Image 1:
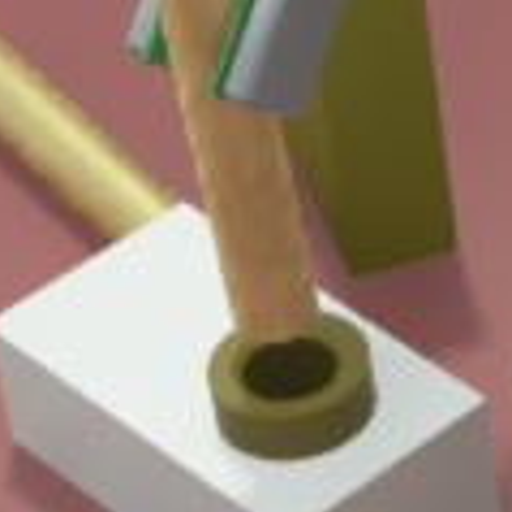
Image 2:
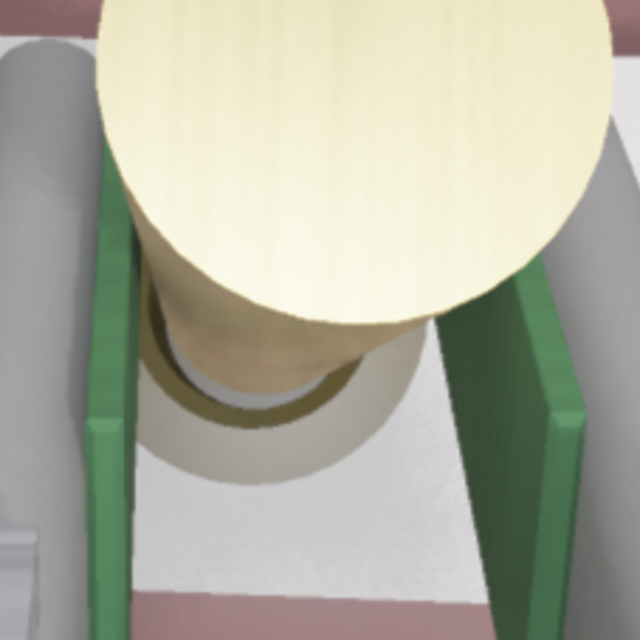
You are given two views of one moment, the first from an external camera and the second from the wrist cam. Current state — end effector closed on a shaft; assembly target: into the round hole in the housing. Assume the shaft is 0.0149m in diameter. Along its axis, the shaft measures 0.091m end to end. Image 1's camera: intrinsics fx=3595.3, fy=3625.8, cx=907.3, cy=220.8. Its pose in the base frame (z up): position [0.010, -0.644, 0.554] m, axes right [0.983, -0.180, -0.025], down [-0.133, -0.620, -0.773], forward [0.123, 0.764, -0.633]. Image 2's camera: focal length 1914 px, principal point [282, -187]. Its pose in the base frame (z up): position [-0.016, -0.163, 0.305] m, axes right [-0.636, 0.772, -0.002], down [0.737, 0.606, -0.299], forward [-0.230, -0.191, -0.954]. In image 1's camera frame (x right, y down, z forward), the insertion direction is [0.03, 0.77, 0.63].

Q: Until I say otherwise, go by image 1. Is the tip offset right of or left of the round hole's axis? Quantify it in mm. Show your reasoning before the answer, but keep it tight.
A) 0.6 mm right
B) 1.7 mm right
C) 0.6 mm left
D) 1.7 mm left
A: Tip at [276, 314], round hole at [288, 362]
Gap along the axis ≈ 10.3 mm
Pushed straight in, it lands at [284, 360]
Its miss has a component of 3.6 px left
Scale that way ≈ 5.93 px/mm
Offset = 3.6 / 5.93 = 0.6 mm
Answer: C
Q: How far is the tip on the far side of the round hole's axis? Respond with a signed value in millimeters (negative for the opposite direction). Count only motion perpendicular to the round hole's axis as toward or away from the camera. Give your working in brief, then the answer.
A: Tip at [276, 314], round hole at [288, 362]
Gap along the axis ≈ 10.3 mm
Pushed straight in, it lands at [284, 360]
Its miss has a component of 2.8 px farther from the camera
Scale that way ≈ 3.82 px/mm
Offset = 2.8 / 3.82 = 0.7 mm
Answer: +0.7
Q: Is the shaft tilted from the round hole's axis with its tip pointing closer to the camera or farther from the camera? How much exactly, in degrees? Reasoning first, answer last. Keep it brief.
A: If it were straight, the shaft would be seen about 50° from end-on
It's seen about 52° from end-on
Its back end leans 52 - 50 = 2° farther from the camera, so its tip points closer to the camera
Answer: closer, 2°
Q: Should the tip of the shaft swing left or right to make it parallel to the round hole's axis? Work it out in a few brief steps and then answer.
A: Tip at [276, 314]
50 mm back along its center line: [222, 74]
If it were straight, that would be at [233, 76]
The difference has a component of 10.9 px left
At about 6.32 px/mm, that's 10.9 / 6.32 = 1.7 mm
Its back end leans asin(1.7 / 50) = 2° that way, so its tip points right
Answer: left
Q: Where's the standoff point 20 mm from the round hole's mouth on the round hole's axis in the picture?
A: [272, 272]
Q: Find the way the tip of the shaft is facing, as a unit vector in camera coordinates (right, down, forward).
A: [0.07, 0.78, 0.62]
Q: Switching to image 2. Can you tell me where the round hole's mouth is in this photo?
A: [252, 298]
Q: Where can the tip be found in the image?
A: [262, 290]
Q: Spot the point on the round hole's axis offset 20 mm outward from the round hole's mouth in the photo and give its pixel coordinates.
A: [247, 282]
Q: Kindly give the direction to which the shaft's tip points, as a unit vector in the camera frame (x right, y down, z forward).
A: [-0.04, 0.31, 0.95]
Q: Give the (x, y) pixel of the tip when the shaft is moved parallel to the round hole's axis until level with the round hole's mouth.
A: [264, 297]
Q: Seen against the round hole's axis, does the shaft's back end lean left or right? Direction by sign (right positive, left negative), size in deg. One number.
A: +2
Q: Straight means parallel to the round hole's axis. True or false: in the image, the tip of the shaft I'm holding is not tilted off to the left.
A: False
